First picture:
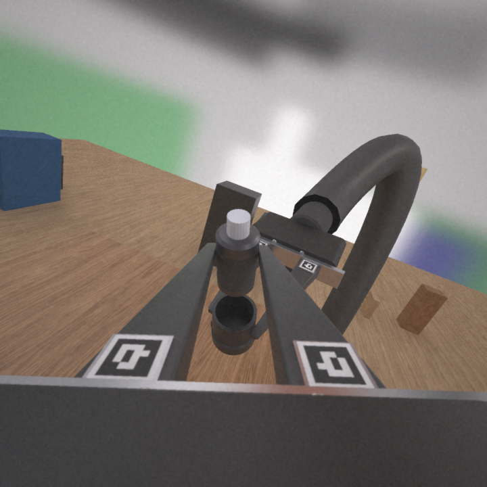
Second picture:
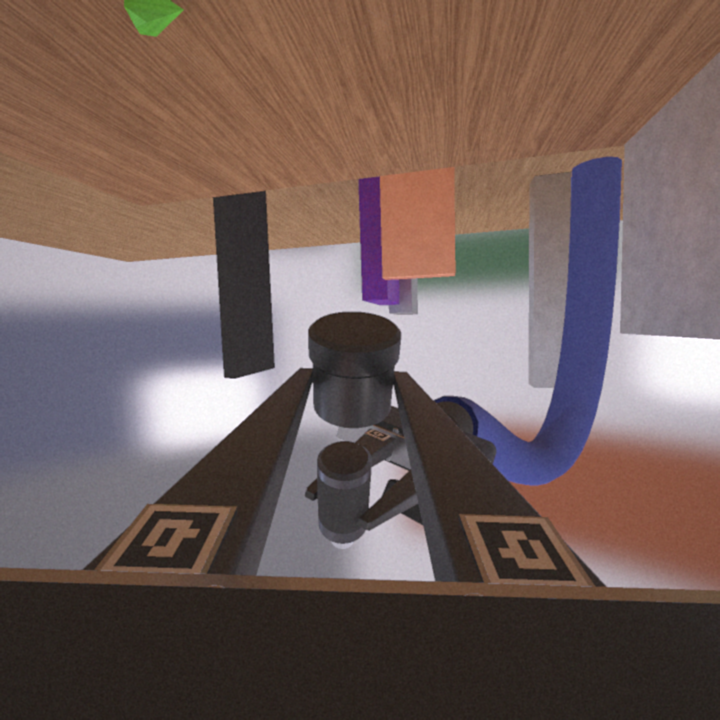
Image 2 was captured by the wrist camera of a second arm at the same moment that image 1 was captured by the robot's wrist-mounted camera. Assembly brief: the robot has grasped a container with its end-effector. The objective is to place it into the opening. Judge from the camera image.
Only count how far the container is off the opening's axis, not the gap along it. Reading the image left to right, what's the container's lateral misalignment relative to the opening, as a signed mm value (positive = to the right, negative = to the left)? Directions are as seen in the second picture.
-2.7 mm
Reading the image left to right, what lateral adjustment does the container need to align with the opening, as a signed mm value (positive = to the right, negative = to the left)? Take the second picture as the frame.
+2.7 mm
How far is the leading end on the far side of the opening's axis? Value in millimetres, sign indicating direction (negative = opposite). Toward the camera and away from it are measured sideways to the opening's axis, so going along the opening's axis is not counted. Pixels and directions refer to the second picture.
-4.6
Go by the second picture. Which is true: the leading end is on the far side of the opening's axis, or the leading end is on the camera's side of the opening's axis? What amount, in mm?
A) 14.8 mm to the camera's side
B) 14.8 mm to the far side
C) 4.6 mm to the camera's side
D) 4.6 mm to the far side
C
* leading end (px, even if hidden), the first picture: [235, 282]
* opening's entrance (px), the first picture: [234, 310]
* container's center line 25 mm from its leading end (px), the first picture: [236, 259]
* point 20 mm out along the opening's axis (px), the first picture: [235, 295]
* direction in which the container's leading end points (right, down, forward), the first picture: [-0.04, 0.74, 0.67]
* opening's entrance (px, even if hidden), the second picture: [352, 404]
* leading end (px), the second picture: [344, 456]
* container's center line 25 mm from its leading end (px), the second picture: [343, 493]
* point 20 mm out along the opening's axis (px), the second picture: [350, 438]
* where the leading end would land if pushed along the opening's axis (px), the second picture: [346, 409]
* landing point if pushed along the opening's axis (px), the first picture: [234, 304]
